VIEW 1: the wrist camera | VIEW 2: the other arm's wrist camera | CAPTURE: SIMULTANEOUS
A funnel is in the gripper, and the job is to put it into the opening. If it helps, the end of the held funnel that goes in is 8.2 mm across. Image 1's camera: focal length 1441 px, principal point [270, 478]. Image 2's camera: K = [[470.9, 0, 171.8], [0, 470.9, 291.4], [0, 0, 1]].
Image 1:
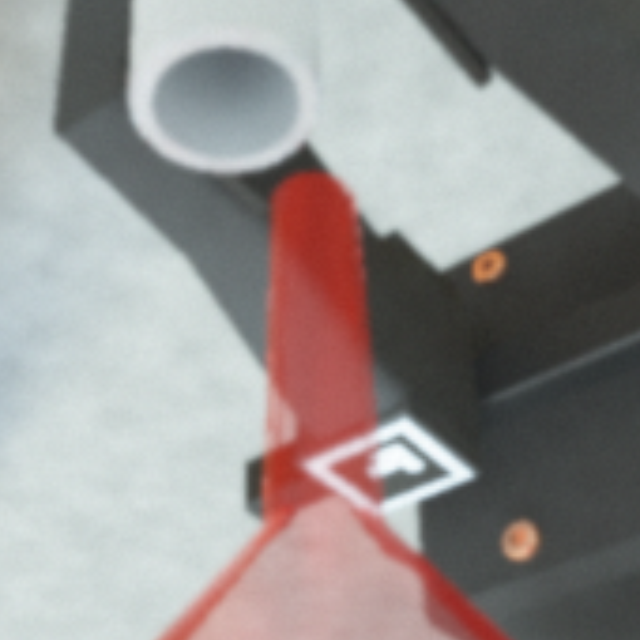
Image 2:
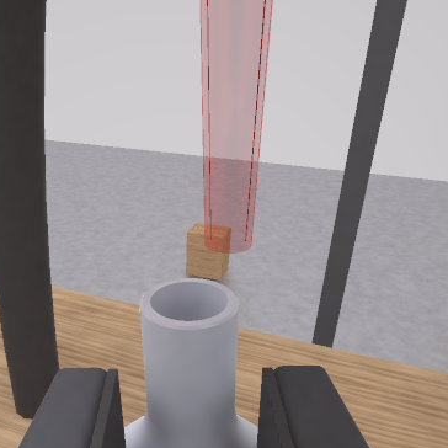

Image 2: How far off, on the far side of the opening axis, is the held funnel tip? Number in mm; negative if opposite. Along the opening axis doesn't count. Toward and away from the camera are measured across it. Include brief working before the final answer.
Image 2: leading end at [228, 244], opening at [189, 299]
Image 1: leading end at [314, 202], opening at [226, 105]
Let g be the gap along the axis, d the offset away from image 2's camera, and s the offset to the right in image 2
s ≈ 5.7 mm
In image 2 it looks 7.7 mm out along the axis: 0.86 g + 0.5 d - 0.02 s = 7.7
In image 1 it looks 7.3 mm out along the axis: 0.68 g - 0.59 d - 0.44 s = 7.3
Solving: g = 11.2 mm, d = -3.7 mm
Final answer: -3.7
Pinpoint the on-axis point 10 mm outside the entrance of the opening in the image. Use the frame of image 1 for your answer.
[226, 194]
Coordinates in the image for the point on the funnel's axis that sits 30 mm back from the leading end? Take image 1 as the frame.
[324, 528]
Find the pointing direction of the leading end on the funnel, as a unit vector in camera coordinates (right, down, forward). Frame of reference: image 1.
[0.00, -0.83, 0.56]
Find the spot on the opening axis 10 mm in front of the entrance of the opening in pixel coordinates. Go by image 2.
[188, 241]
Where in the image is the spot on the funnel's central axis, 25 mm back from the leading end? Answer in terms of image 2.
[234, 41]
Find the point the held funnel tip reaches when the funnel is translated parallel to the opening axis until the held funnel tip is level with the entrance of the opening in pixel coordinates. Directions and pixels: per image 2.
[226, 312]
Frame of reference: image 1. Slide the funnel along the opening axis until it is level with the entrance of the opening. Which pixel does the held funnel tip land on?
[309, 102]
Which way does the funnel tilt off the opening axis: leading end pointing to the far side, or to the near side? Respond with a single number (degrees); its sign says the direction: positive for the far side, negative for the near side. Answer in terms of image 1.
1
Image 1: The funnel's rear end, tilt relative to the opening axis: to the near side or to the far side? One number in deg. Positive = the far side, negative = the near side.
-1
